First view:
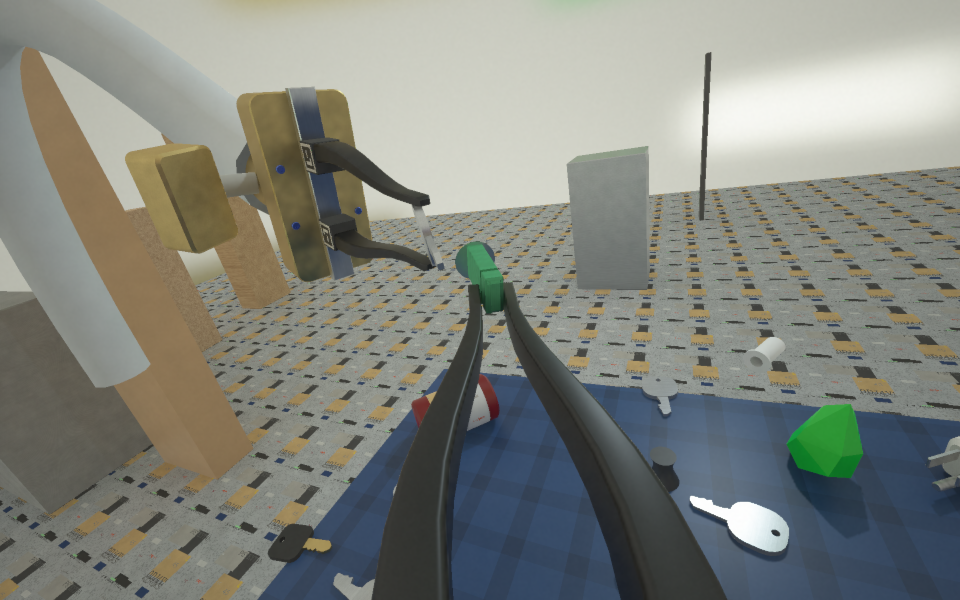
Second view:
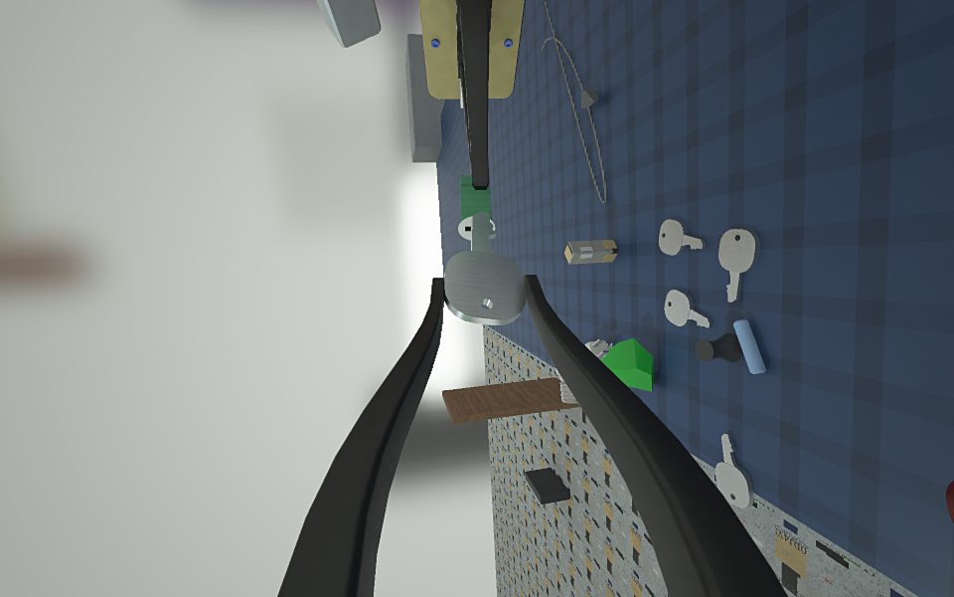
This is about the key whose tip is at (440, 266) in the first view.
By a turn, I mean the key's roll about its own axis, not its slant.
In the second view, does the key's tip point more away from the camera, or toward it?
Away
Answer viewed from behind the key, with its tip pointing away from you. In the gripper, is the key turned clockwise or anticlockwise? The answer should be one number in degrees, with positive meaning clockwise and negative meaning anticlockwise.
11
